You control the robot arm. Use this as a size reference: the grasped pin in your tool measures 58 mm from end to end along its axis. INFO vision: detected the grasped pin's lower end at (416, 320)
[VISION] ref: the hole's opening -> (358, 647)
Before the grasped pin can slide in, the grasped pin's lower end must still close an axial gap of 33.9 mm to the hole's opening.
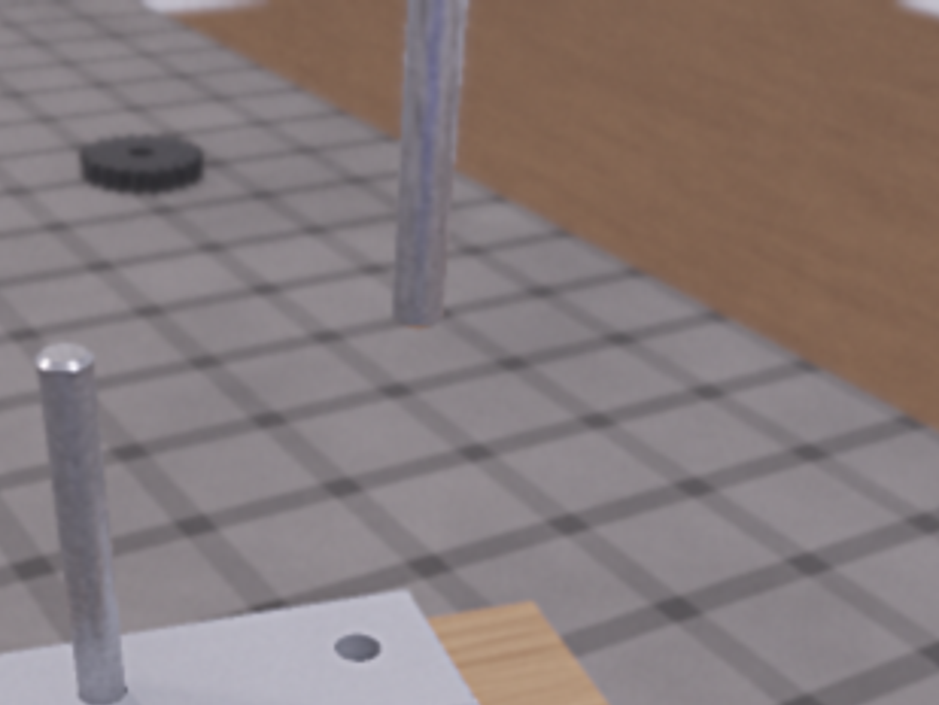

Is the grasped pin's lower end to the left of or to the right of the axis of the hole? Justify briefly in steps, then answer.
Tip at (416, 320), hole at (358, 647)
Gap along the axis ≈ 33.9 mm
Pushed straight in, it lands at (397, 622)
Its miss has a component of 37.5 px to the right
Scale that way ≈ 9.37 px/mm
Offset = 37.5 / 9.37 = 4.0 mm
=> Right
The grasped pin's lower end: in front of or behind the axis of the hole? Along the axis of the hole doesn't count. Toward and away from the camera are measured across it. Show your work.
Tip at (416, 320), hole at (358, 647)
Gap along the axis ≈ 33.9 mm
Pushed straight in, it lands at (397, 622)
Its miss has a component of 27.4 px away from the viewer
Scale that way ≈ 5.51 px/mm
Offset = 27.4 / 5.51 = 5.0 mm
=> Behind
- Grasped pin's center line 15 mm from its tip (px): (427, 150)
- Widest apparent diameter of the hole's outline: 47 px
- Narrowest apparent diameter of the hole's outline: 28 px
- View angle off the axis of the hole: 54 degrees
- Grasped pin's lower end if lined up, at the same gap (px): (371, 341)
